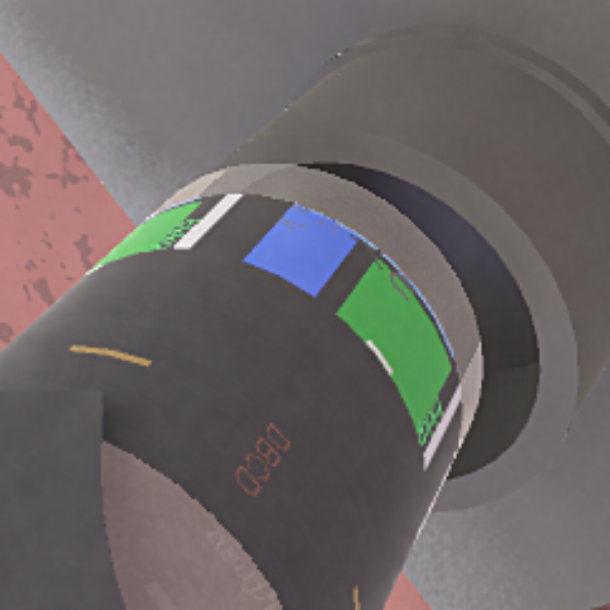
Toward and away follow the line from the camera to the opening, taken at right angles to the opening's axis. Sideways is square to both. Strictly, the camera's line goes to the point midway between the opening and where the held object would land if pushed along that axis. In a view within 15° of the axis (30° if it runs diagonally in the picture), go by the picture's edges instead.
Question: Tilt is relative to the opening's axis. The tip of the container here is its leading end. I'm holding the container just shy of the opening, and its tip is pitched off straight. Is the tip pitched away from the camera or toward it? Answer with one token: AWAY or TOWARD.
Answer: AWAY
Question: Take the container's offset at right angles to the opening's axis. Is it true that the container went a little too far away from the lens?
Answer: No
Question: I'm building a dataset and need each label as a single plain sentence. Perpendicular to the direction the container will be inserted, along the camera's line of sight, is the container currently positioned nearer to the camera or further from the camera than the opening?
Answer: It is positioned nearer to the camera.
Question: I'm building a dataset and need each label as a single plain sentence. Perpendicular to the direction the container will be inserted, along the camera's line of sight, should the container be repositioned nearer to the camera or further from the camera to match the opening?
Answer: It should be repositioned further from the camera.
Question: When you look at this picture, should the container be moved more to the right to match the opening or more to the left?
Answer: right
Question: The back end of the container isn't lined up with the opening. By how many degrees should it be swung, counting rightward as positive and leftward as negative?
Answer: -4°
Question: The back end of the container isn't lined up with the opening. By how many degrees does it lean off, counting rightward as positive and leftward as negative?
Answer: +4°
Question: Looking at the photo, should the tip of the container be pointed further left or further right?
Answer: It should be pointed further right.
